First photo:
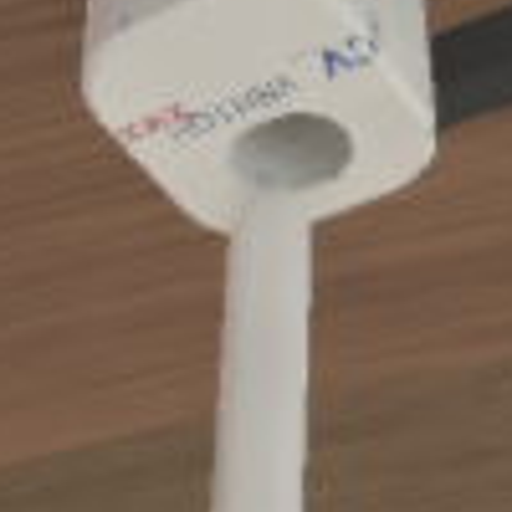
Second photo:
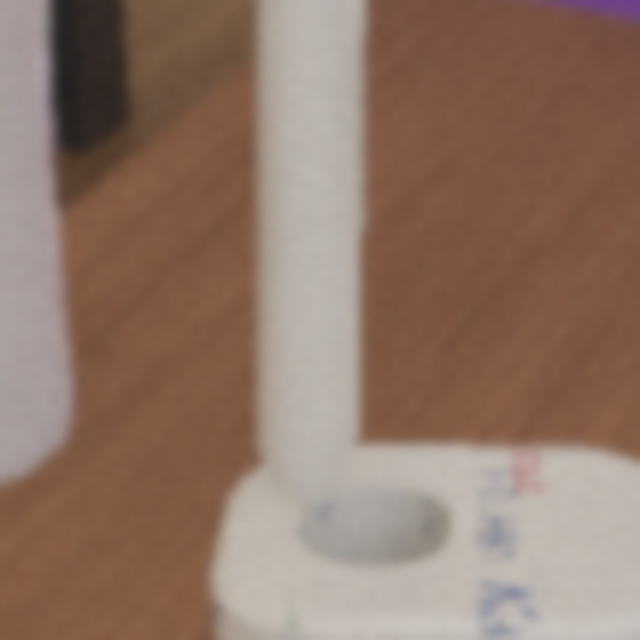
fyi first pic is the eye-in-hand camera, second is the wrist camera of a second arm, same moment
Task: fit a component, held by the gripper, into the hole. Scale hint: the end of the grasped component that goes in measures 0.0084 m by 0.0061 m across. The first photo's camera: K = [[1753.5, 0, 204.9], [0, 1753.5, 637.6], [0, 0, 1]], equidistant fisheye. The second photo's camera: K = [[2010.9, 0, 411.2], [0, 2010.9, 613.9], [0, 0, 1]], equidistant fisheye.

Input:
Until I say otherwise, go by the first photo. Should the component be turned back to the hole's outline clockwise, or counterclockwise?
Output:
counterclockwise
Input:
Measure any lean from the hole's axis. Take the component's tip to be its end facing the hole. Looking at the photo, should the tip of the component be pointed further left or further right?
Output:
It should be pointed further left.
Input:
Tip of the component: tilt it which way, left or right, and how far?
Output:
3° to the left
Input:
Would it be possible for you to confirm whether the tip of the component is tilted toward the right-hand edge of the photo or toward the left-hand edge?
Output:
It is tilted toward the right-hand edge.
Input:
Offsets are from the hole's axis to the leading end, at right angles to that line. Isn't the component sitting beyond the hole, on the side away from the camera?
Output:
Yes
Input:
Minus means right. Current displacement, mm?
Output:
2 mm
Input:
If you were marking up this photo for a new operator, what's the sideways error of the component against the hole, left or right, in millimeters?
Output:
Left, 2 mm
